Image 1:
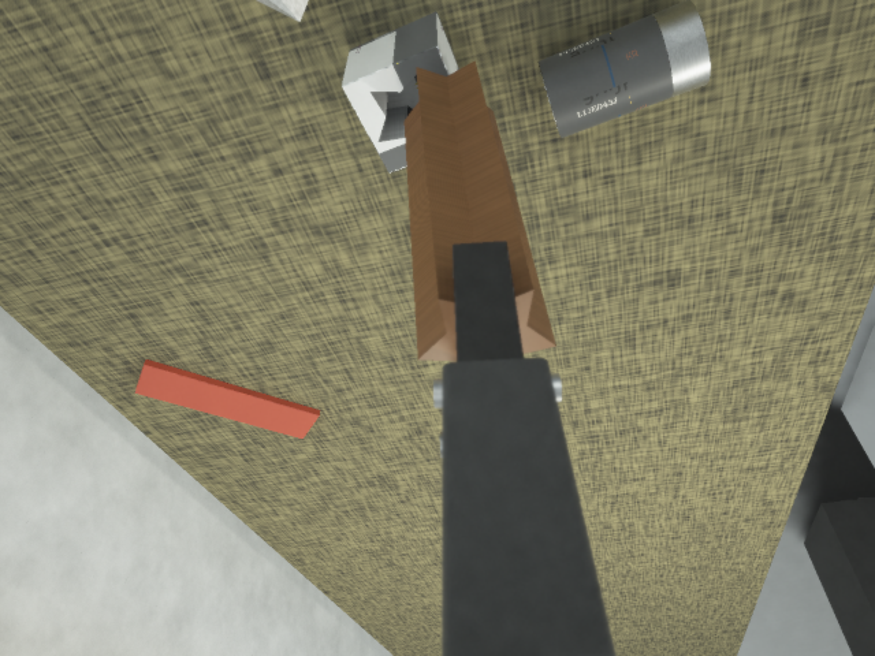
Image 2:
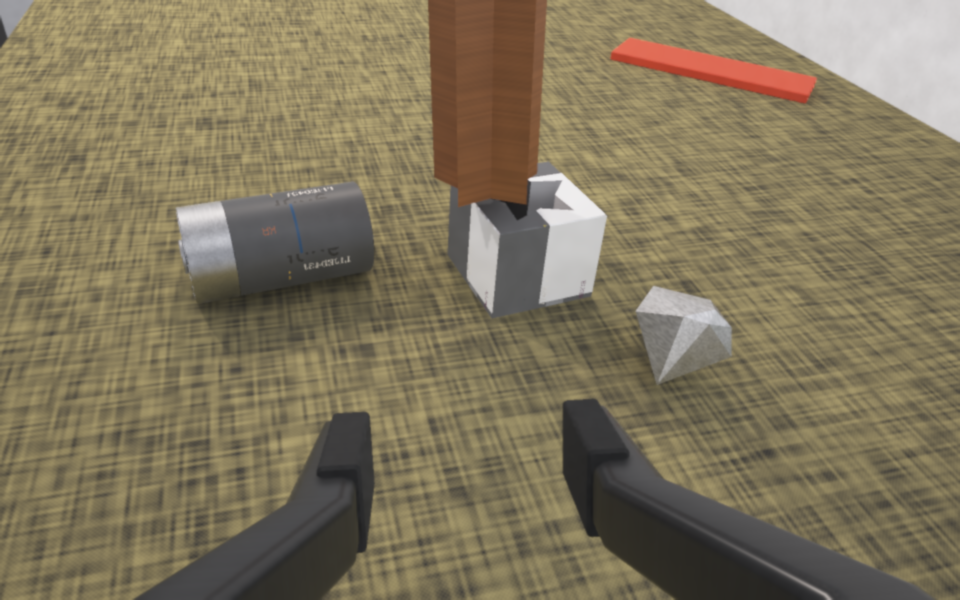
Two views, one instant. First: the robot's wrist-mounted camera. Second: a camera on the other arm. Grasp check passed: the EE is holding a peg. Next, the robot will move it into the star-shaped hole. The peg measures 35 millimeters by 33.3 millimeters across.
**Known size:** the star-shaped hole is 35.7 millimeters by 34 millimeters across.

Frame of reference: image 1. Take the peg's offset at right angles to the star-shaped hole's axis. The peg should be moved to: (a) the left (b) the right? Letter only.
a
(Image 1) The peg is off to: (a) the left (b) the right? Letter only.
b
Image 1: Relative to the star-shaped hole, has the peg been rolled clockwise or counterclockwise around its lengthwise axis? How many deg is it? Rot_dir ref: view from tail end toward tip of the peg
18 deg clockwise
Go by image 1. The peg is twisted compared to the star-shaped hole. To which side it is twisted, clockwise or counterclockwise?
Clockwise
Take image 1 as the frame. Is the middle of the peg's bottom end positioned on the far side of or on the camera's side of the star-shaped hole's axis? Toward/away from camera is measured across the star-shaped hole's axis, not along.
Camera's side
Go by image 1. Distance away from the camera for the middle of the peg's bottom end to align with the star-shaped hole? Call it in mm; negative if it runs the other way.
9.5
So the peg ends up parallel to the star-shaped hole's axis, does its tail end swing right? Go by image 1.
No
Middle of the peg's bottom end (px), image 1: (447, 102)
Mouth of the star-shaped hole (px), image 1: (411, 114)
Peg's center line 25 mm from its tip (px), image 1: (453, 136)
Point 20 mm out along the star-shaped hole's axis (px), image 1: (410, 140)
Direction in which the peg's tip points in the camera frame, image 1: [-0.07, -0.73, 0.68]
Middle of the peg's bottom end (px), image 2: (487, 183)
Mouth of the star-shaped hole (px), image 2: (526, 194)
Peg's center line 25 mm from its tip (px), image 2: (488, 111)
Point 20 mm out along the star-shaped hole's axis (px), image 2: (532, 141)
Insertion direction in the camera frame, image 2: [-0.06, 0.80, 0.60]
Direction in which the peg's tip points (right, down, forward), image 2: [0.00, 0.80, 0.60]
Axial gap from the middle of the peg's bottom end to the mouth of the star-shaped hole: 8.5 mm
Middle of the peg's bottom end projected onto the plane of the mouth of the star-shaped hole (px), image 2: (485, 205)
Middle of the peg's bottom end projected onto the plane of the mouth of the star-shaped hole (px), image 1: (447, 92)
